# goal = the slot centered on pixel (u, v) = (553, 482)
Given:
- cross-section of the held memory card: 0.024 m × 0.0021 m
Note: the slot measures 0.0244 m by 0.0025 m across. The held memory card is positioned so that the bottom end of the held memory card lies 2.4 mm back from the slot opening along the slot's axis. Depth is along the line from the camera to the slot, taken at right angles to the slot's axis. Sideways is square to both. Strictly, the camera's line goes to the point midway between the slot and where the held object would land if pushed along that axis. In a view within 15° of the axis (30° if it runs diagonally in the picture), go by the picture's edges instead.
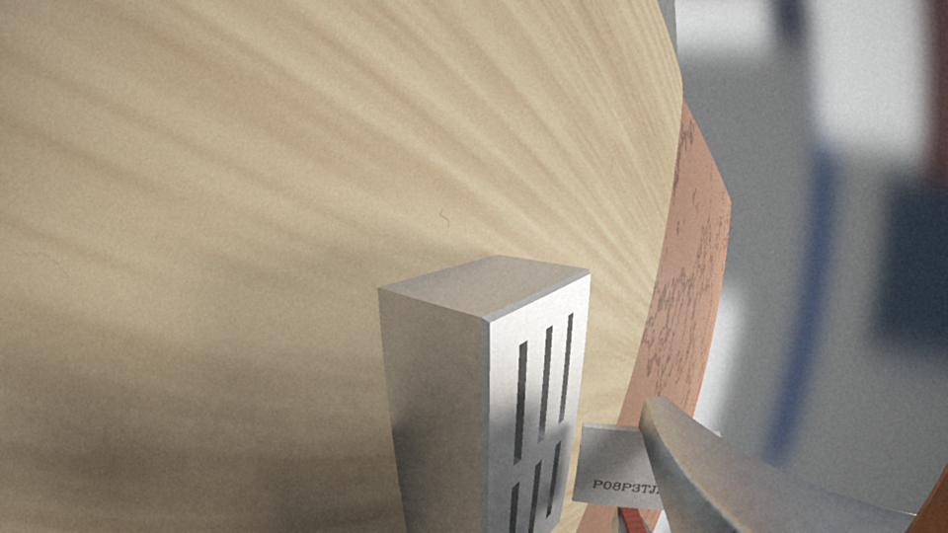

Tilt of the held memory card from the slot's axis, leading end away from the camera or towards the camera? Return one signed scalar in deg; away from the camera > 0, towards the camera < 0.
-14
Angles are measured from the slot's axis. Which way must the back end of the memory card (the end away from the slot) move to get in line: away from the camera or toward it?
Toward it
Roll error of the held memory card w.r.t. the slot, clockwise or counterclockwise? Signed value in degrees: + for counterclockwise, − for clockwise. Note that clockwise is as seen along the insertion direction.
0
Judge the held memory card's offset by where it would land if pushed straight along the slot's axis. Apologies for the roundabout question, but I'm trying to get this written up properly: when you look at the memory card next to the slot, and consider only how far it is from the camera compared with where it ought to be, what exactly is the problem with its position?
It's too far from the camera
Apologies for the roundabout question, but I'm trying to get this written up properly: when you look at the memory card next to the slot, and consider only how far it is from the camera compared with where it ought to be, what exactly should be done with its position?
Move it closer to the camera
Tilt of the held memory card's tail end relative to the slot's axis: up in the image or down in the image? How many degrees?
Up, 14°
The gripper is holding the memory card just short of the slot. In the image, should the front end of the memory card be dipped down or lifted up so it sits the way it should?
up
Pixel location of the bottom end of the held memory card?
x=577, y=463
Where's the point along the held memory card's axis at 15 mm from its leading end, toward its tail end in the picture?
x=639, y=470
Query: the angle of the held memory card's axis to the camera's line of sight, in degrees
88°
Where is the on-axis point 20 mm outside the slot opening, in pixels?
x=632, y=513
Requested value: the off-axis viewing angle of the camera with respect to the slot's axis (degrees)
72°
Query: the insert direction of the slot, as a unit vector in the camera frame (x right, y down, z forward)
[-0.77, -0.14, 0.62]
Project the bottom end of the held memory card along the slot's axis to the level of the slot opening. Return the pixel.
x=568, y=460
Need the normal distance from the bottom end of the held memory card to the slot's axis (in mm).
7.2 mm
